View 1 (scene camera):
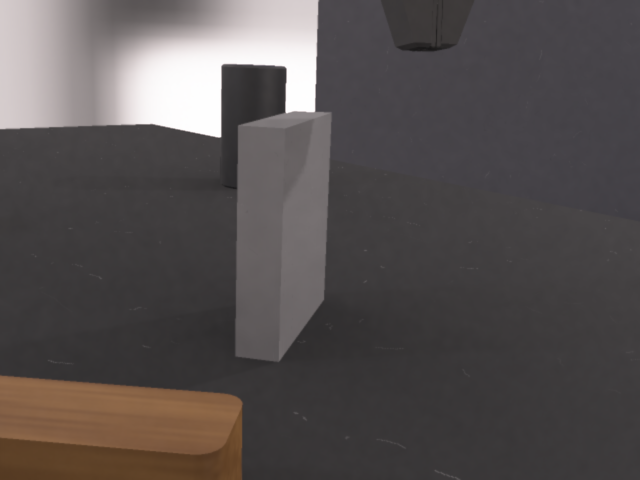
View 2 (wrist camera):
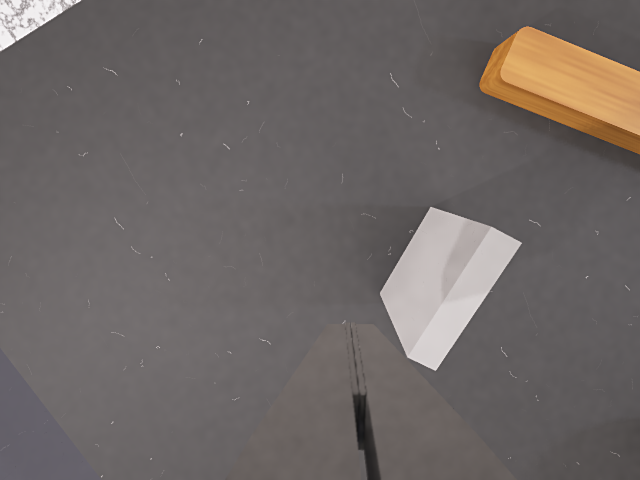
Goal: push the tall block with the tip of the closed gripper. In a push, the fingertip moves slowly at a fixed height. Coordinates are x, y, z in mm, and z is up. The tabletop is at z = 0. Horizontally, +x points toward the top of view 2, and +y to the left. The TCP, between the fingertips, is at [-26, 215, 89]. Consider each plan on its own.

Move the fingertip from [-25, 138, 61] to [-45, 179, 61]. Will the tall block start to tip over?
Yes

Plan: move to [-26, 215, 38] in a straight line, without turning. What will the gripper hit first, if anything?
Nothing
